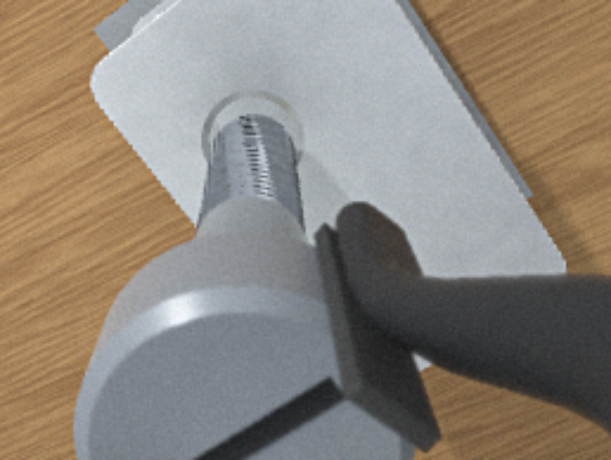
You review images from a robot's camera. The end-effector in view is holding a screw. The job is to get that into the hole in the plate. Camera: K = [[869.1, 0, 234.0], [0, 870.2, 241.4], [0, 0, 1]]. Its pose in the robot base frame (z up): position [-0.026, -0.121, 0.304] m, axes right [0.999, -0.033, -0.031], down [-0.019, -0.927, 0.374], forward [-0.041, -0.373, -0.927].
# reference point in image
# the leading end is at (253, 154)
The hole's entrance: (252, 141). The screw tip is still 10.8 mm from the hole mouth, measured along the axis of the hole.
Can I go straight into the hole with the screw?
Yes. It's lined up and straight, so slide it straight in.
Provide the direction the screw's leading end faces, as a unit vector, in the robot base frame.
[0.00, 0.00, -1.00]
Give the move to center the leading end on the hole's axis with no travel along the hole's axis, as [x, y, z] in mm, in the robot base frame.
[-0.3, 0.1, 0.0]
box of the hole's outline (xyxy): [209, 98, 296, 182]
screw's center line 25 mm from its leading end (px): (252, 187)
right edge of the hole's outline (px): (296, 142)
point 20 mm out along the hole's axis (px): (251, 165)
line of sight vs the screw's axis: 16.0°
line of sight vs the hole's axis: 15.4°
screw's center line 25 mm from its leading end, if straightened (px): (252, 188)
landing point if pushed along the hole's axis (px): (253, 141)
